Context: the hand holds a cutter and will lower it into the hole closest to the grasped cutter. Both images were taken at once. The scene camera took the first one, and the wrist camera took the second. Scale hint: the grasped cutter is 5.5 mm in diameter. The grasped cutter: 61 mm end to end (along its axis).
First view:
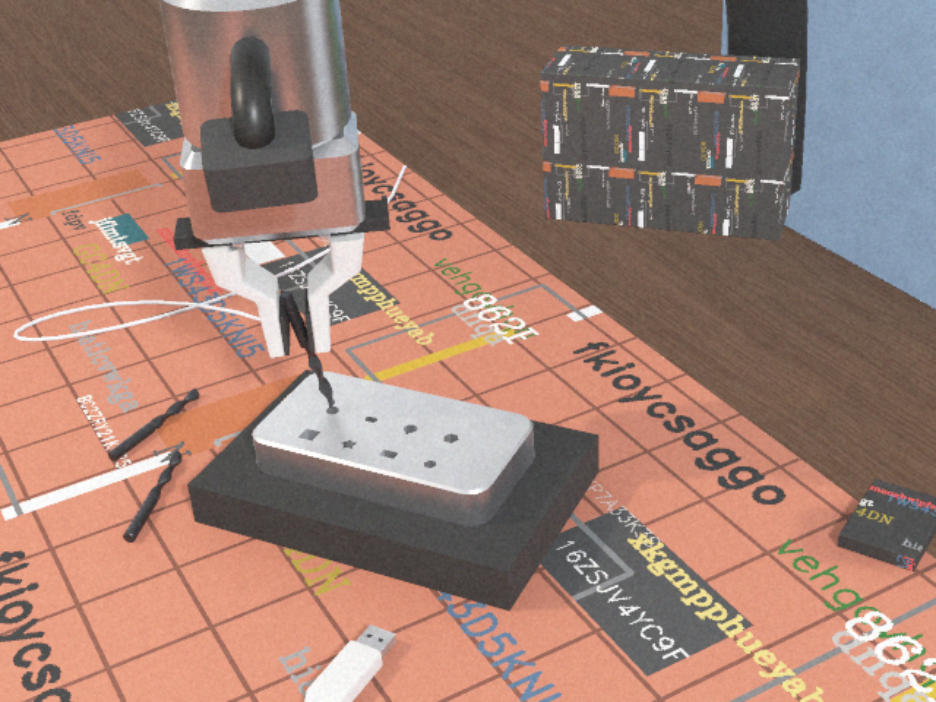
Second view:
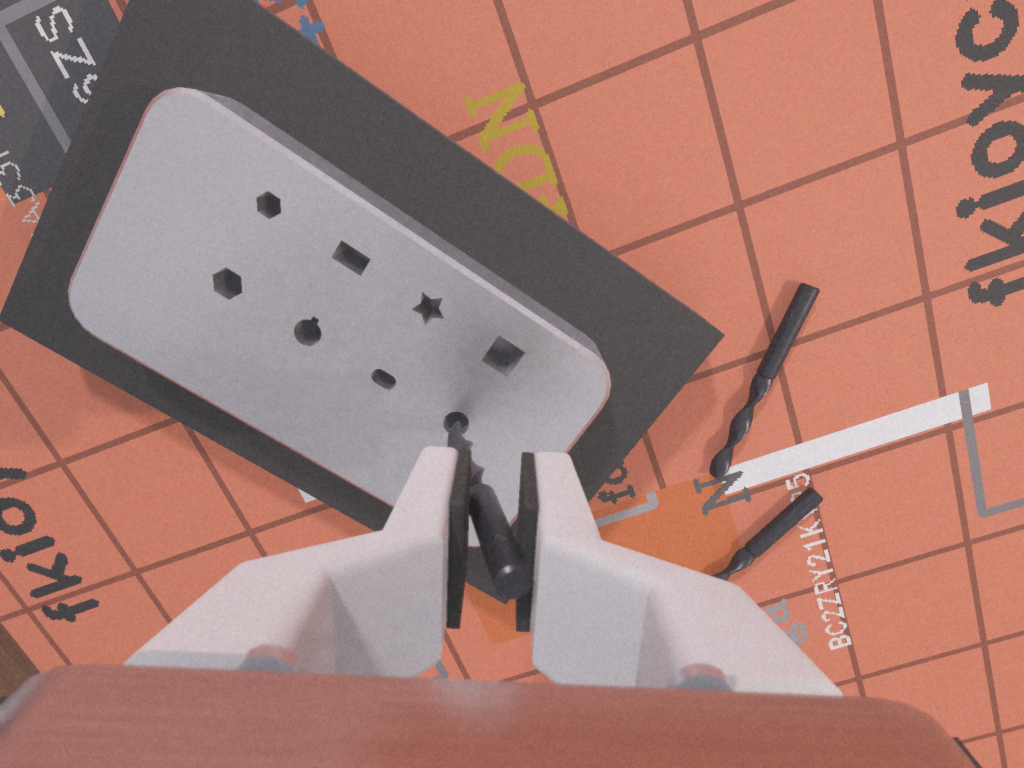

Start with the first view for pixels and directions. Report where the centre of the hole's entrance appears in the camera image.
(332, 410)
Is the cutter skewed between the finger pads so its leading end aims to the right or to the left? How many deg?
12 deg right
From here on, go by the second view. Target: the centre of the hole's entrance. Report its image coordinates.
(456, 423)
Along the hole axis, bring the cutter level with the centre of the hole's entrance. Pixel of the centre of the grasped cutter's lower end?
(456, 426)
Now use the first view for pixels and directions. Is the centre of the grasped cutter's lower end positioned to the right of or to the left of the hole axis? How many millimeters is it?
0 mm
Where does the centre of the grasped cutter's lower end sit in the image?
(331, 404)
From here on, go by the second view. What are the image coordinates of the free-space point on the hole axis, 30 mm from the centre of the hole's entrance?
(443, 485)
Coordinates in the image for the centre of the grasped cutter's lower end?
(455, 431)
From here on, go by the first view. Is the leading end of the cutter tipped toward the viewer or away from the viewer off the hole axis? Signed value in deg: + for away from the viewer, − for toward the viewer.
+3
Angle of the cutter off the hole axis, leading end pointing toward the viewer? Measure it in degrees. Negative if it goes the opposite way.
-3
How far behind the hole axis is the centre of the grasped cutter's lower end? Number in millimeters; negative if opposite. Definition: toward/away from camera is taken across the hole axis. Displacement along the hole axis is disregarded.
+1
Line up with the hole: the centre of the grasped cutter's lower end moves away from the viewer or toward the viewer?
Toward
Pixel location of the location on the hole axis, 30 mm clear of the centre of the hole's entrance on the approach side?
(324, 353)
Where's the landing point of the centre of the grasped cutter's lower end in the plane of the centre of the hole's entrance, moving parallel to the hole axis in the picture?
(332, 409)
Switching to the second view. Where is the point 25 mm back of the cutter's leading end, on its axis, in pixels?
(472, 476)
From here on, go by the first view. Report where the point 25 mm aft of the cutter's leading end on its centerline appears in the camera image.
(313, 360)
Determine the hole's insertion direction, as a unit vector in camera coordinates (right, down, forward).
[0.06, 0.85, 0.53]
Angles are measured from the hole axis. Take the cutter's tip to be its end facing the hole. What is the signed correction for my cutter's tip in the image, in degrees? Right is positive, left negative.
-12°
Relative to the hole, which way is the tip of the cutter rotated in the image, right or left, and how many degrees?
Right, 12 degrees
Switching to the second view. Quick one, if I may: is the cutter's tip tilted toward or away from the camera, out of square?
Away
